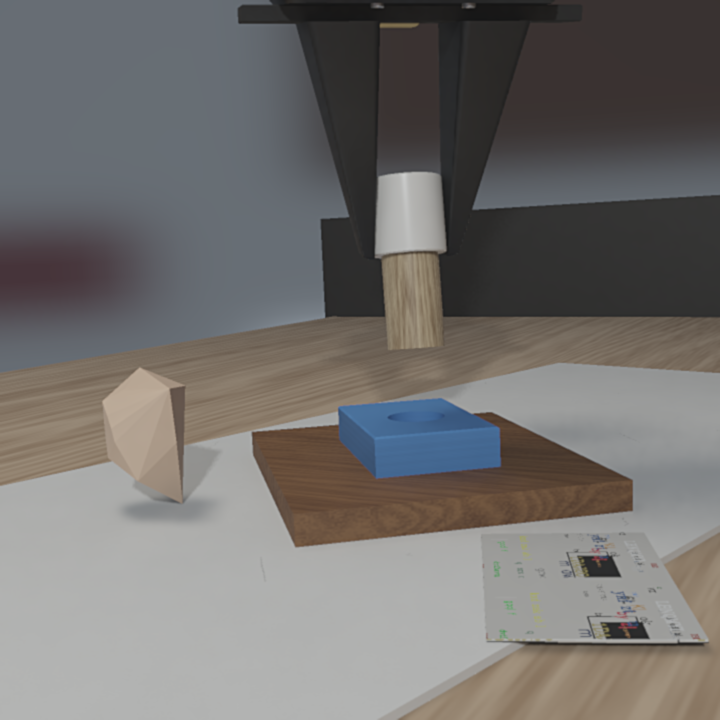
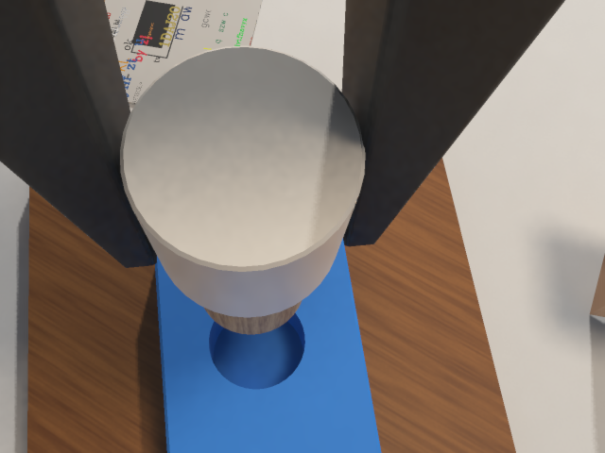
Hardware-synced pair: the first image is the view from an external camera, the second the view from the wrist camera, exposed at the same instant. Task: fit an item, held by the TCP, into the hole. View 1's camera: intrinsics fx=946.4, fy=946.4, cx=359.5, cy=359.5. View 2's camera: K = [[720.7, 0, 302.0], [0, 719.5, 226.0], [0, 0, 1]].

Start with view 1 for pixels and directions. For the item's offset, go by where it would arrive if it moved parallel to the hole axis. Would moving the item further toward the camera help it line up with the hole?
No
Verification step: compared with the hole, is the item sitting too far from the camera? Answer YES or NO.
NO
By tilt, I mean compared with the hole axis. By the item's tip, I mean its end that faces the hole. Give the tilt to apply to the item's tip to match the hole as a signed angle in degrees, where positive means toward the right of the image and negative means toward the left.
-2.0°
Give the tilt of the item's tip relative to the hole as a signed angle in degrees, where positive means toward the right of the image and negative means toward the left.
+2.0°
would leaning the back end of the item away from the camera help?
no
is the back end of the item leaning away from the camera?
yes
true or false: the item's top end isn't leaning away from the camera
false
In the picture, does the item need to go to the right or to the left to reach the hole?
It needs to go to the left.
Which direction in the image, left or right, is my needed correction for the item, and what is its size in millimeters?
Left, 1 mm
